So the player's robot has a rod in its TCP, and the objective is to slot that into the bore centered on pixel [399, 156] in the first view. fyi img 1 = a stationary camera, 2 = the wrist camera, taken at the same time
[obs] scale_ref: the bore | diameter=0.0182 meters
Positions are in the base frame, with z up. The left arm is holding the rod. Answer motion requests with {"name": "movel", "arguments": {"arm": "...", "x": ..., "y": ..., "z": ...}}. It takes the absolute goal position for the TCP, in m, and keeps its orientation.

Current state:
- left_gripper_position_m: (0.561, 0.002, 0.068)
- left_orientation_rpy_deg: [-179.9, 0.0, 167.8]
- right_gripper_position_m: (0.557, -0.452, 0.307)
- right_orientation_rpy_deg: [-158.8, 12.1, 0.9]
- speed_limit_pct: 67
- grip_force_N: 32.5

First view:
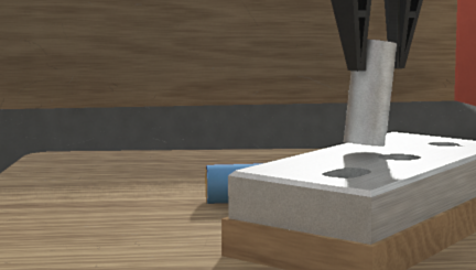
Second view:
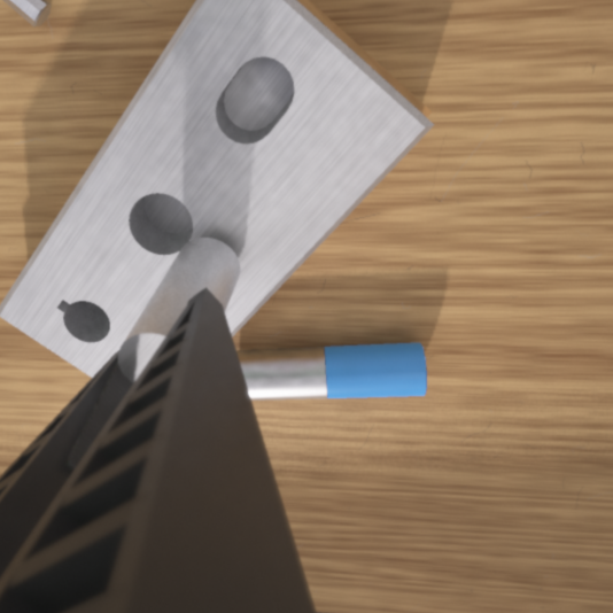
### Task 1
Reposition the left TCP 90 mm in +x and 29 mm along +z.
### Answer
{"name": "movel", "arguments": {"arm": "left", "x": 0.651, "y": 0.002, "z": 0.097}}
